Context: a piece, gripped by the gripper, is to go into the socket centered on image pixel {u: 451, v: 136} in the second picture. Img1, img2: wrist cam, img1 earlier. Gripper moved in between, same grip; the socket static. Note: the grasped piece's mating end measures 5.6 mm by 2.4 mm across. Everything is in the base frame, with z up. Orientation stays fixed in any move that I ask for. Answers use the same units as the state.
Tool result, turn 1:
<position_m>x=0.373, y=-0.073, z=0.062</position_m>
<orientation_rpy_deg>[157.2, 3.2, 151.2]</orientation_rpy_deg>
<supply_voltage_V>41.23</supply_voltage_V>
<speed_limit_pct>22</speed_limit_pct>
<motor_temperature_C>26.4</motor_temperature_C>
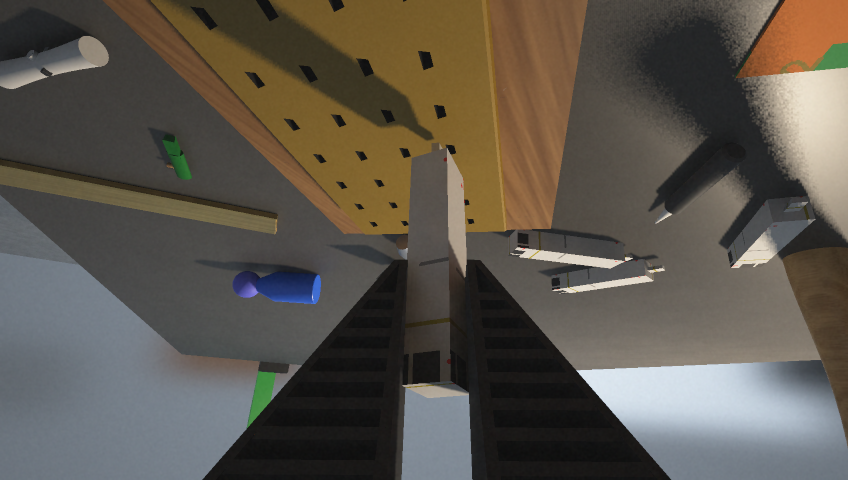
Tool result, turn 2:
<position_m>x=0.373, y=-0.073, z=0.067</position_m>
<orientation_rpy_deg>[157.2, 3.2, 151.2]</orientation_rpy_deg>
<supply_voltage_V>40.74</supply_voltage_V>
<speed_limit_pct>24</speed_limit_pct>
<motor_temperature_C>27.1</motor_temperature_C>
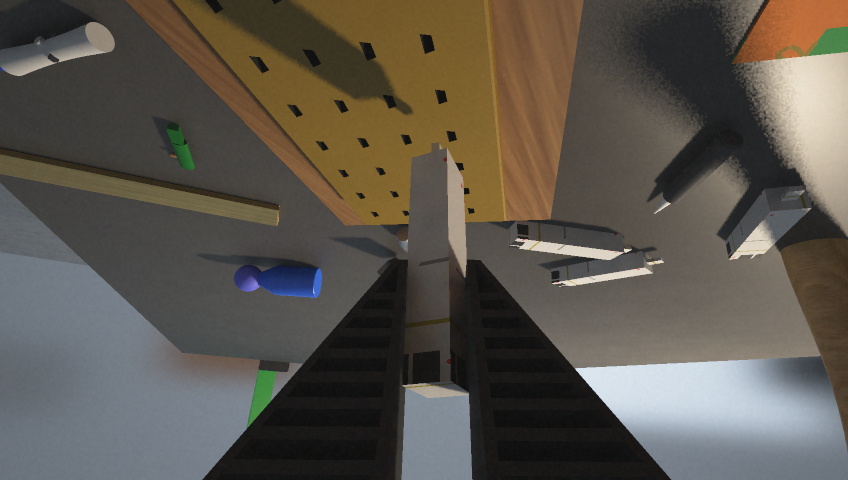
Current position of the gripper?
x=0.373, y=-0.073, z=0.067
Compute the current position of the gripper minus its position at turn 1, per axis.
x=0.000, y=0.000, z=0.005
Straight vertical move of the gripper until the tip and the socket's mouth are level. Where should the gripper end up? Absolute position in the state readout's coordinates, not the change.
x=0.373, y=-0.073, z=0.059
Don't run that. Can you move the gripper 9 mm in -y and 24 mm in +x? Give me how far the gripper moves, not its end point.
x=0.024, y=-0.009, z=0.000
